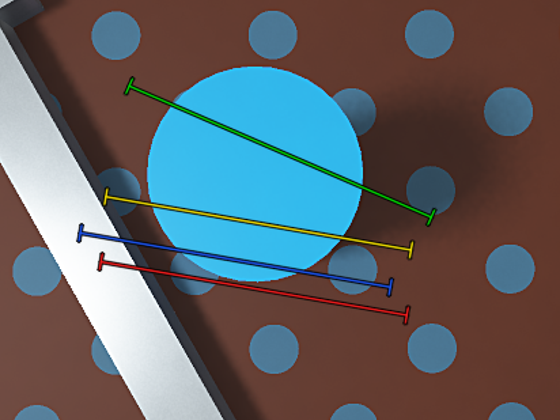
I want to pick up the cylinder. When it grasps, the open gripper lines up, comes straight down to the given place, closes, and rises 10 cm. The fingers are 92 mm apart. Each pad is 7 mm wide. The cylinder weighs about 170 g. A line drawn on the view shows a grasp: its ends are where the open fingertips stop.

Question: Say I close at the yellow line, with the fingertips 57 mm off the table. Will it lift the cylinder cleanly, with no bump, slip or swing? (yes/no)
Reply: yes
